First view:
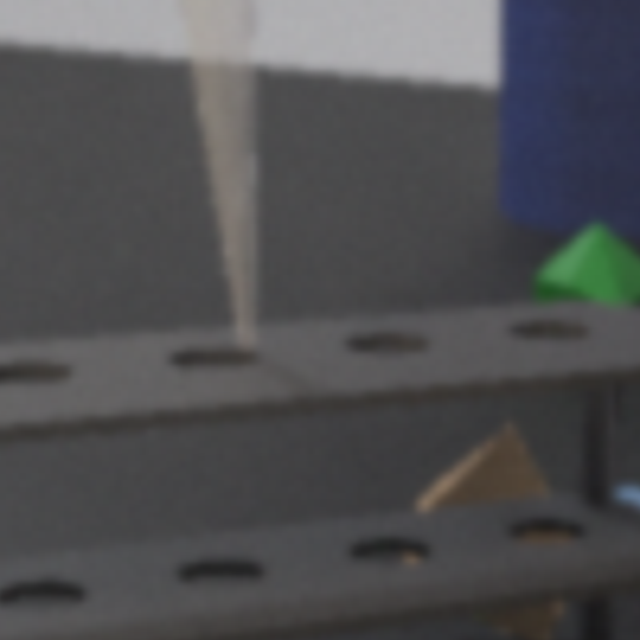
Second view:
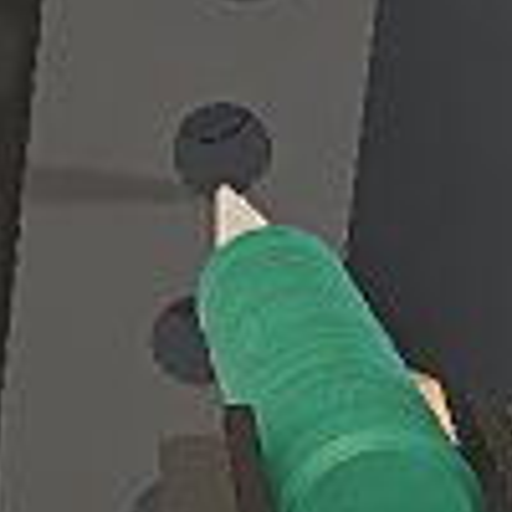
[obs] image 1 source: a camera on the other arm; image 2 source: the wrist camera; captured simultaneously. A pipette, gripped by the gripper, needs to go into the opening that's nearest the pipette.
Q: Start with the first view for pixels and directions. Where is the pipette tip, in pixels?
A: (249, 348)
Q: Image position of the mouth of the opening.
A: (213, 358)
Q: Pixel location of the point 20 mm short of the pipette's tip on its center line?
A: (233, 180)
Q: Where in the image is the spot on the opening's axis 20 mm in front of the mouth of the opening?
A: (207, 187)
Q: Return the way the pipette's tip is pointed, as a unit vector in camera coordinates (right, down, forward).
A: [0.03, 0.94, 0.34]
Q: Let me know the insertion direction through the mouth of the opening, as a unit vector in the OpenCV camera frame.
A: [-0.04, 0.95, 0.32]
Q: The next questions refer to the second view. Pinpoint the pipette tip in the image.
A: (225, 194)
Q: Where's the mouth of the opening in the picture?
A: (222, 150)
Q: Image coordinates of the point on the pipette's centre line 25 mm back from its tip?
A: (247, 241)
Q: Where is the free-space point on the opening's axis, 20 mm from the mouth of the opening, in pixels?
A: (234, 196)
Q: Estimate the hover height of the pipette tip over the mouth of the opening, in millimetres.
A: 0.5
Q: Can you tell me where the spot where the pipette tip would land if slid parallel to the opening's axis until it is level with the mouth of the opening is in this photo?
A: (224, 193)
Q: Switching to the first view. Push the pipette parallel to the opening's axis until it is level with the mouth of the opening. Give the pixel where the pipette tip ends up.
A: (249, 353)
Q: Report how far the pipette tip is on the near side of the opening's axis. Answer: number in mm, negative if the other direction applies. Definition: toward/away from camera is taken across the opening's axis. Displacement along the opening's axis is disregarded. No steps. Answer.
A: -2.1
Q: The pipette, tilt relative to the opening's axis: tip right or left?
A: Right
